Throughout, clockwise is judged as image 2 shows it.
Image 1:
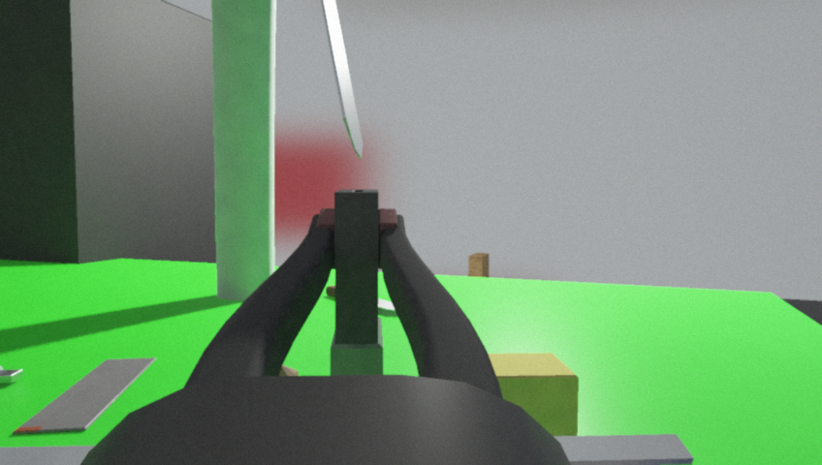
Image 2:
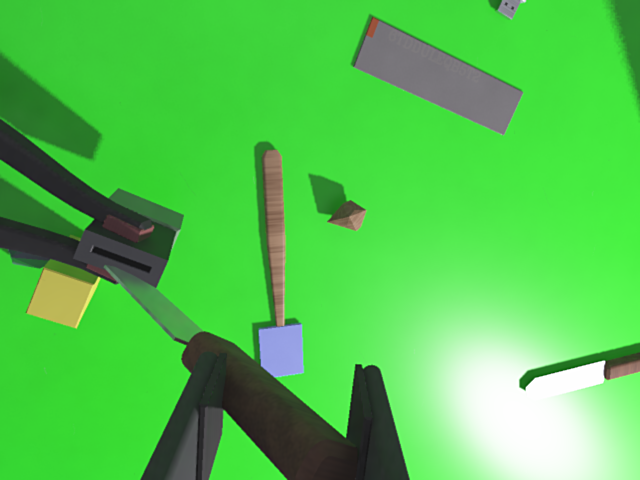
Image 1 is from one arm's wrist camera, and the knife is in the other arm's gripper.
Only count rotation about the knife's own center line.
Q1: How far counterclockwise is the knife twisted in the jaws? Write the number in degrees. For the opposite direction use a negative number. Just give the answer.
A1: -31
